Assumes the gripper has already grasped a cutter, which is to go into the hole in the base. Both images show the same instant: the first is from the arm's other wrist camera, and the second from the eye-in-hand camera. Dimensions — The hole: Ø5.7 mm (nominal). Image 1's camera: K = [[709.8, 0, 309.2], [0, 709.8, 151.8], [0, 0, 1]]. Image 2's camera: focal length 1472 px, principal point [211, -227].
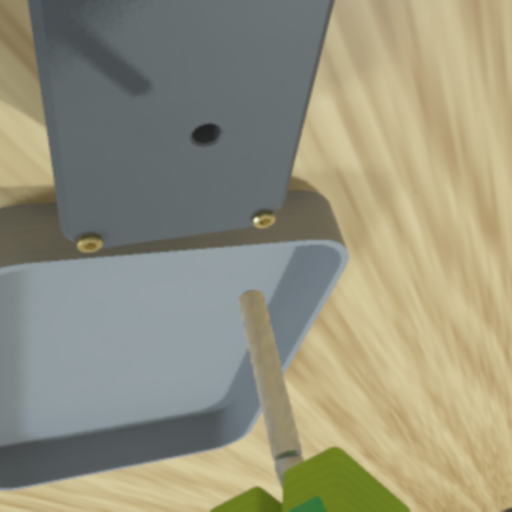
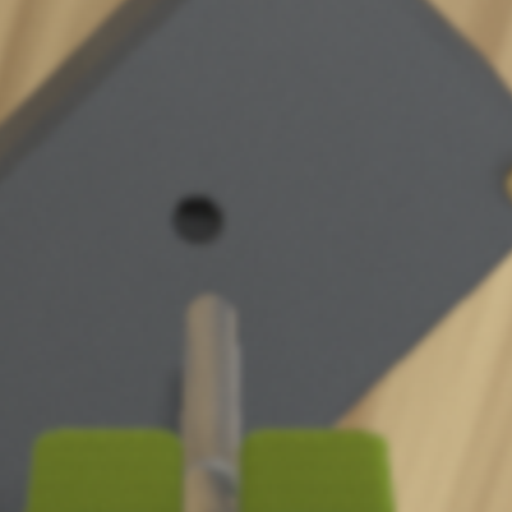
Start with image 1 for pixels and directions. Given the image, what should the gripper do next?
Tilt the cutter's tail end 2.4° away from the viewer, pivoting on its leading end. Move the cutter 4 mm toward the viewer. Then push it straight in.
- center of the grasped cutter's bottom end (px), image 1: [250, 295]
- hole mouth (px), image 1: [207, 135]
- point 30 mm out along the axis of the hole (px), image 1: [242, 267]
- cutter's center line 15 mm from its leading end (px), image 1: [269, 378]
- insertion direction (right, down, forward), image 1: [-0.28, -0.75, 0.60]
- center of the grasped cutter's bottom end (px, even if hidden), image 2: [211, 316]
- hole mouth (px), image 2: [196, 221]
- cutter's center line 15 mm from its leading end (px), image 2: [210, 401]
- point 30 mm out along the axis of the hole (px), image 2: [192, 332]
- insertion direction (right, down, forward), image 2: [0.00, -0.04, 1.00]
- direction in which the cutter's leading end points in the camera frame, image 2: [0.00, -0.09, 1.00]
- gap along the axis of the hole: 34 mm
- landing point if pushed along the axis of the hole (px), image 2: [211, 194]
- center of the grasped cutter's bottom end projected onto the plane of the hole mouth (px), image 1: [210, 146]
